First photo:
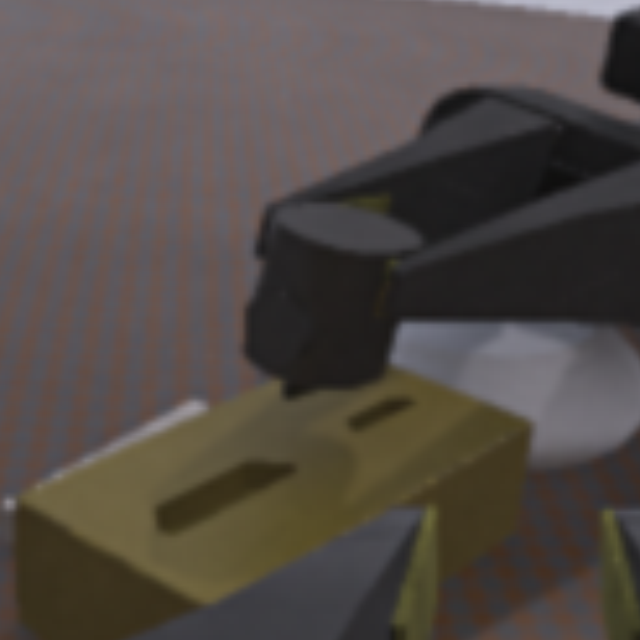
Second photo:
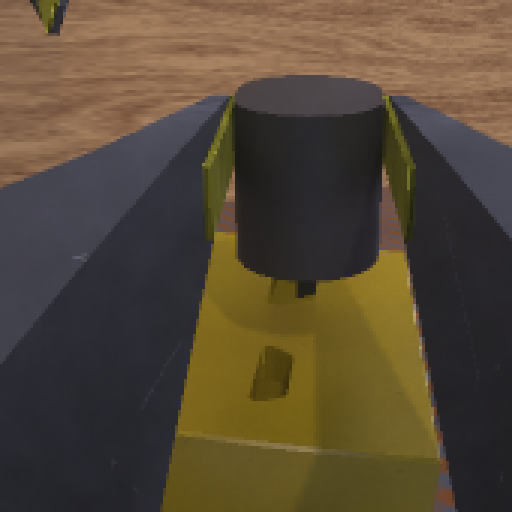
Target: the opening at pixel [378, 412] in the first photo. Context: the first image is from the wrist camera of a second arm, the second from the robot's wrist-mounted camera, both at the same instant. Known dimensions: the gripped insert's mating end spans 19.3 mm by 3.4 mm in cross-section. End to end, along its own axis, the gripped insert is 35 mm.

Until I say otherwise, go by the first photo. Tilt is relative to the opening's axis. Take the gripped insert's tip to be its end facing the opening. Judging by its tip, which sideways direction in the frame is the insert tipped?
Left
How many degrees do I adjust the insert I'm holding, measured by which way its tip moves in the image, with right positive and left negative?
8°
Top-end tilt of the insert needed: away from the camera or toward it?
The top end needs tilting 3° toward the camera.
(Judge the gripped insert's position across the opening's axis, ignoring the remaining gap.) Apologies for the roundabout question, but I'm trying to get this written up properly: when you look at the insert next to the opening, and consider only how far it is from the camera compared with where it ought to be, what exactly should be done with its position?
Move it farther from the camera
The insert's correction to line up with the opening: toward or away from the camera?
Away
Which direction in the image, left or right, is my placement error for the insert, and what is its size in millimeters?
Left, 15 mm
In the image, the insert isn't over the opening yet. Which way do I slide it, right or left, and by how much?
Right, 15 mm
